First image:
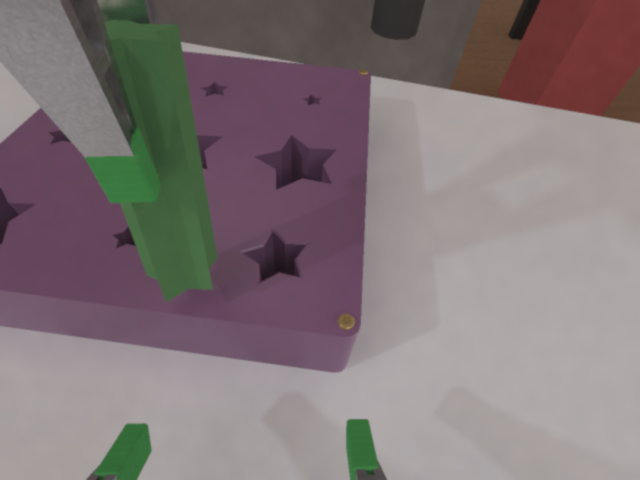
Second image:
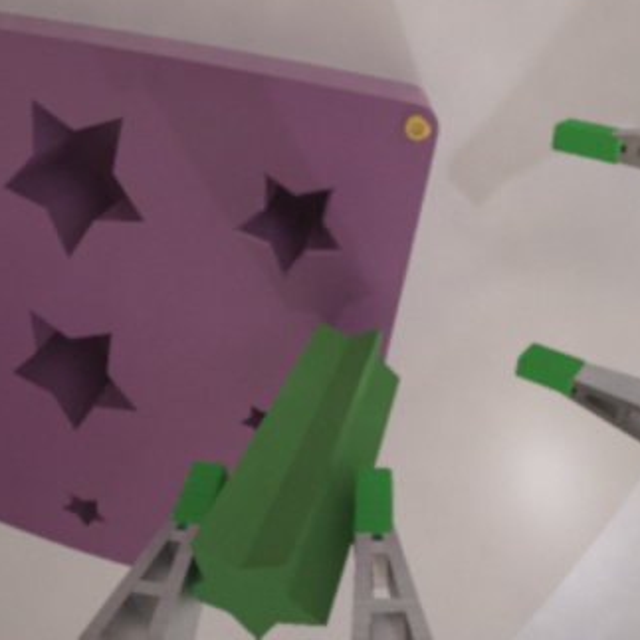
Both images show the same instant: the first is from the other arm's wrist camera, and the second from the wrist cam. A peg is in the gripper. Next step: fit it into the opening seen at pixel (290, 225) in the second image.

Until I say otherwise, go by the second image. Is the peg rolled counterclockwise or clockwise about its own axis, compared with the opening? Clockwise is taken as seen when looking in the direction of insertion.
Counterclockwise
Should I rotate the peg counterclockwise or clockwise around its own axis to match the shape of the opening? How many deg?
Clockwise, 12°
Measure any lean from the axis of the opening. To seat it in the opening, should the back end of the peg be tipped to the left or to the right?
right
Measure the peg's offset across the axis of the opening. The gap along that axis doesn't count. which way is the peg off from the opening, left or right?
right
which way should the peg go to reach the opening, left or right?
left
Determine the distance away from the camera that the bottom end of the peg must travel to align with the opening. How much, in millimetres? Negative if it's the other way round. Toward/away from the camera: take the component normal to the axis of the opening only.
-27
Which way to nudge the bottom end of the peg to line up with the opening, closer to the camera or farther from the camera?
Closer
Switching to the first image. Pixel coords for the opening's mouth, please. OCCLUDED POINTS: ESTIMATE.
(276, 255)
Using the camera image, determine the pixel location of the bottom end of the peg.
(185, 274)
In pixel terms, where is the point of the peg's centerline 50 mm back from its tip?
(150, 143)
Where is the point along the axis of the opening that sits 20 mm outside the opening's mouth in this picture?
(274, 224)
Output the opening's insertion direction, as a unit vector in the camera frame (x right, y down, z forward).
[-0.05, 0.63, 0.78]
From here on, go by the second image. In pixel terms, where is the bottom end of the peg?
(351, 360)
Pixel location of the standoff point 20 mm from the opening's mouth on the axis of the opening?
(278, 256)
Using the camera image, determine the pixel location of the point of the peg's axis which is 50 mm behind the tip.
(293, 493)
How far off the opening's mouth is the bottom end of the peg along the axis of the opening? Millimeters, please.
12 mm
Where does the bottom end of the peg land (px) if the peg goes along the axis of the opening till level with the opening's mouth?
(353, 336)
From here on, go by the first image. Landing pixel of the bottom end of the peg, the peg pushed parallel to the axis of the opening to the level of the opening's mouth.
(192, 291)
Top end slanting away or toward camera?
away
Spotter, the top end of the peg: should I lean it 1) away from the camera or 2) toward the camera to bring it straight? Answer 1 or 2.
2
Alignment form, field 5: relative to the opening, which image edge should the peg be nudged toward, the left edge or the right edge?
Right edge
